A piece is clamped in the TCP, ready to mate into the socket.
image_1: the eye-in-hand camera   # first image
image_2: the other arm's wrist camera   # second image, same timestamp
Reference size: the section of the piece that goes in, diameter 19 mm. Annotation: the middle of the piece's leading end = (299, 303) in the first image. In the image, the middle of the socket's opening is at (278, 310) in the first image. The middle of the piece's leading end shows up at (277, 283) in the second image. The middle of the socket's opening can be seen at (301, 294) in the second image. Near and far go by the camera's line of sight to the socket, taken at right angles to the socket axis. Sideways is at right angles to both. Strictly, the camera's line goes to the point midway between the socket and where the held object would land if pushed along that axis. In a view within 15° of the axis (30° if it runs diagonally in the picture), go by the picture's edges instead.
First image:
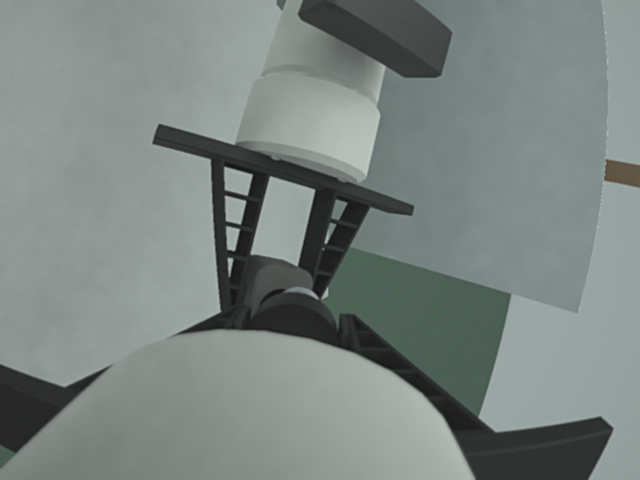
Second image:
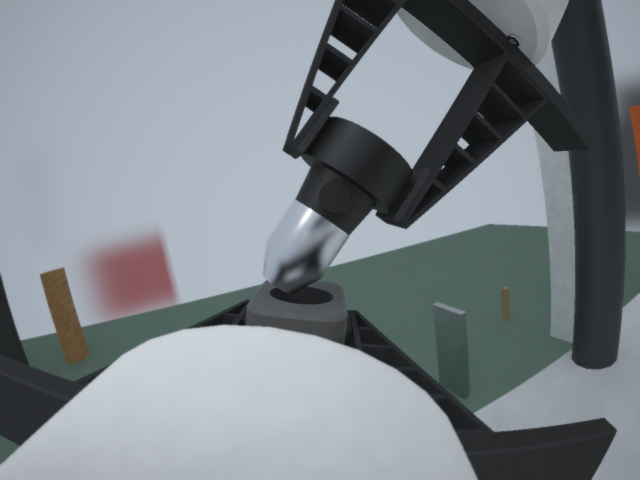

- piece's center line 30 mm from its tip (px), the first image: (294, 329)
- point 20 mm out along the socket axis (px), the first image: (298, 326)
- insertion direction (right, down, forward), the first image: [-0.47, -0.17, 0.87]
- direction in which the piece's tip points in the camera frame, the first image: [0.02, -0.16, 0.99]
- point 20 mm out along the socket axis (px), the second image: (307, 229)
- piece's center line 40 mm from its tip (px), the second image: (354, 168)
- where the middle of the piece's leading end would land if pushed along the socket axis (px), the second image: (276, 297)
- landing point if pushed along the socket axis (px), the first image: (295, 300)
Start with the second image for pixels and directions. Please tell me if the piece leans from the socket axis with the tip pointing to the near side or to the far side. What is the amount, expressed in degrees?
near side, 4 degrees
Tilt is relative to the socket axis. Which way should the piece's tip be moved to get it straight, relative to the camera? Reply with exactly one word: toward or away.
away
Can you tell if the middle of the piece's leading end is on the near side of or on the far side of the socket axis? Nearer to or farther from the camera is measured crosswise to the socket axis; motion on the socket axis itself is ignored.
near side
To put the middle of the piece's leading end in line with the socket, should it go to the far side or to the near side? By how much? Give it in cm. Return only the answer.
far side, 0.48 cm
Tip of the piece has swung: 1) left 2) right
1
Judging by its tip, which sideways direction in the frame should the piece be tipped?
Right
